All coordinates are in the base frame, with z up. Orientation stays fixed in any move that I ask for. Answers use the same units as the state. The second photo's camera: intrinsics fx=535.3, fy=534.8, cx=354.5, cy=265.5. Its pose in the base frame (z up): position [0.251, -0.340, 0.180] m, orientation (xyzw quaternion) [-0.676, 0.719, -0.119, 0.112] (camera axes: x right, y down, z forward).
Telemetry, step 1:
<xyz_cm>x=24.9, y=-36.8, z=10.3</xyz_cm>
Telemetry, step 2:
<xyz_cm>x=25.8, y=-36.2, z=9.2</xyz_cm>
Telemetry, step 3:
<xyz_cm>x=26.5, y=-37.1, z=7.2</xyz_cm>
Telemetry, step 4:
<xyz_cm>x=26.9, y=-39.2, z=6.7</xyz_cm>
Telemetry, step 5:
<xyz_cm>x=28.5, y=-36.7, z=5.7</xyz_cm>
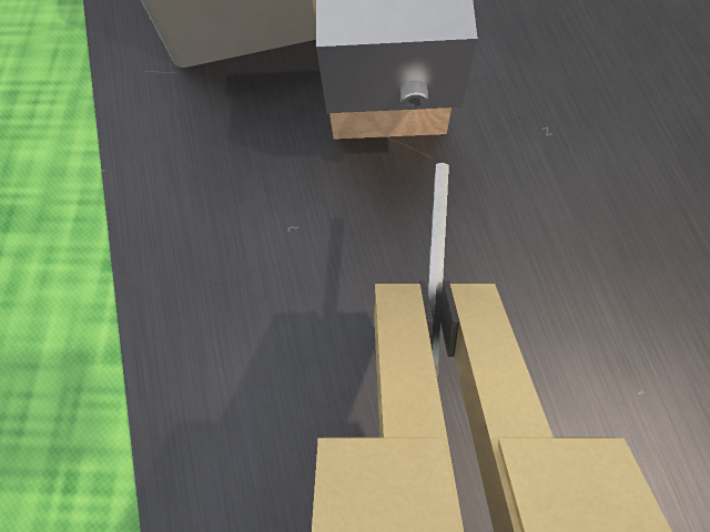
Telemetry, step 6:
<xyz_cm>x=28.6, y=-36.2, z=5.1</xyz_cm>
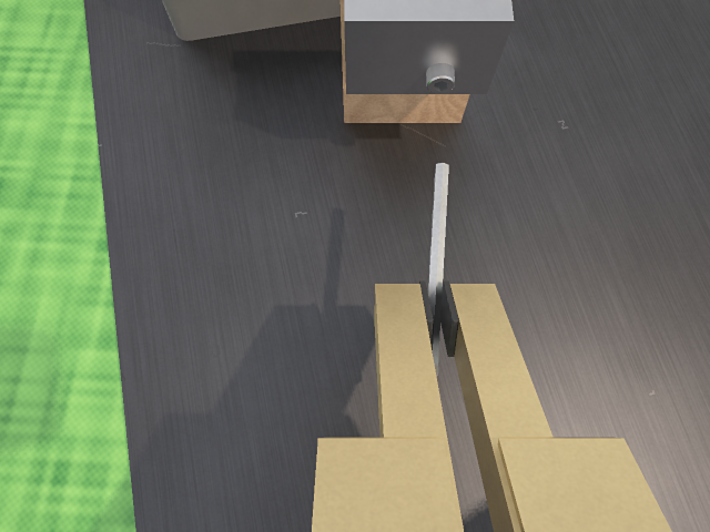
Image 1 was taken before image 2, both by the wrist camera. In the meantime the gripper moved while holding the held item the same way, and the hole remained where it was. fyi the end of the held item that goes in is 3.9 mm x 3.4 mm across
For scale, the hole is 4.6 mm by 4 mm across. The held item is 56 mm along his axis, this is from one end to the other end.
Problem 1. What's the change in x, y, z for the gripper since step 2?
x=2.8, y=0.0, z=-4.1
